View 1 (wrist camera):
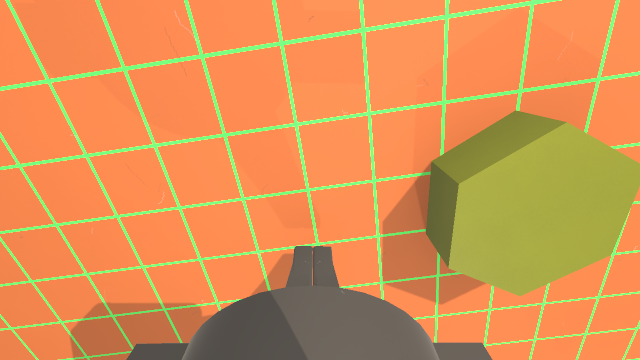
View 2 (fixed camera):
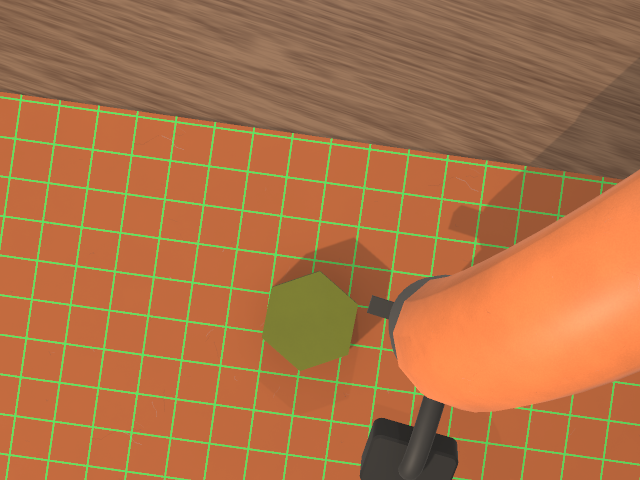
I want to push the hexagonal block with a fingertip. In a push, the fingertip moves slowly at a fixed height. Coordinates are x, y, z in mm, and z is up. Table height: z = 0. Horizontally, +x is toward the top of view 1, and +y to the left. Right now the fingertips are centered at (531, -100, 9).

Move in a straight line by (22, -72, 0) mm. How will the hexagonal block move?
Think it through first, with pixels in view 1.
The push goes from (312, 252) to (476, 209).
In view 1, it goes mostly right.
The center of mass is at (517, 206). Projected to the push's height, it's at (512, 202).
The push's line passes through the center of mass.
Pushing right, through the center of mass, slides it with almost no turn.
Answer: It slides along with almost no turn.
